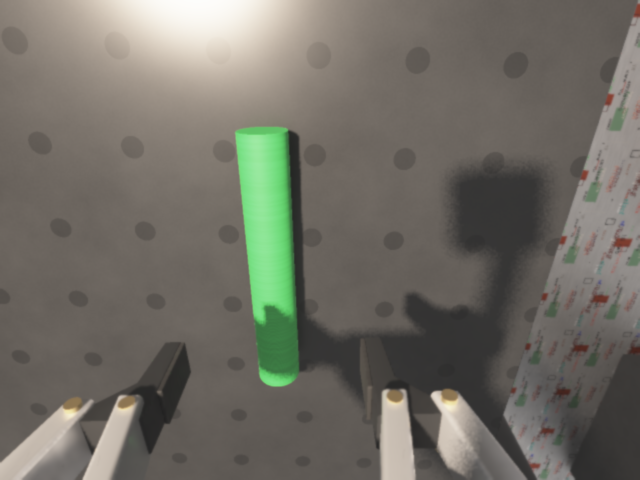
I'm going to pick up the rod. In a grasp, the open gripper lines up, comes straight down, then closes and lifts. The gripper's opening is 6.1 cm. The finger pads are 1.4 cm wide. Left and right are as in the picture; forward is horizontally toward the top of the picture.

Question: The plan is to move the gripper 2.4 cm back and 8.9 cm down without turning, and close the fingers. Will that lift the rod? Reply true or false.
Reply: true

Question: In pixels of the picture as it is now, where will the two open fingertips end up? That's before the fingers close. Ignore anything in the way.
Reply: (240, 286) and (344, 283)

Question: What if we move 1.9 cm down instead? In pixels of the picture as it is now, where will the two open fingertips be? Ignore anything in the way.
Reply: (202, 325) and (355, 321)

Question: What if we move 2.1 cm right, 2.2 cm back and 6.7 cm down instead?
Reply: (272, 303) and (386, 300)

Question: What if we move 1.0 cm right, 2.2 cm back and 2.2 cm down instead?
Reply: (234, 361) and (375, 358)

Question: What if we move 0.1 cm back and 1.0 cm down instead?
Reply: (196, 340) and (357, 336)
